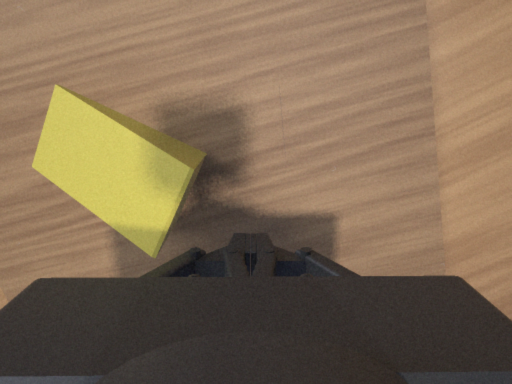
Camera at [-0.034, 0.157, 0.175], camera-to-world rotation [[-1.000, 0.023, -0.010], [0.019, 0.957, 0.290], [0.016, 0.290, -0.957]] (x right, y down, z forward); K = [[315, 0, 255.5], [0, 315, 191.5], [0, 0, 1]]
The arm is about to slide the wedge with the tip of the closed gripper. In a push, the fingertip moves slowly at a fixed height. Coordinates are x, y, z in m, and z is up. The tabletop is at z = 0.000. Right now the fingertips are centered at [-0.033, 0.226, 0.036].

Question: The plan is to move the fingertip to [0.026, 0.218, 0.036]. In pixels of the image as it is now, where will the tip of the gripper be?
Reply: [126, 232]

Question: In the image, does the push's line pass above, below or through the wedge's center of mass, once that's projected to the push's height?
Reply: Below it

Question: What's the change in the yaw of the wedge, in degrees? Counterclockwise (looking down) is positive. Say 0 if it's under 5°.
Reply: -28
